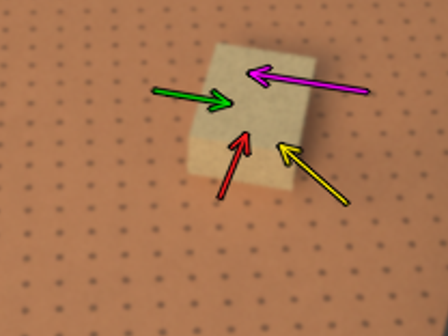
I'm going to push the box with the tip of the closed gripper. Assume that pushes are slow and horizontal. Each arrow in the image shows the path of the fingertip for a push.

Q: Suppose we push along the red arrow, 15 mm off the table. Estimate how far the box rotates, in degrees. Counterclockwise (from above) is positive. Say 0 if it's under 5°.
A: 0
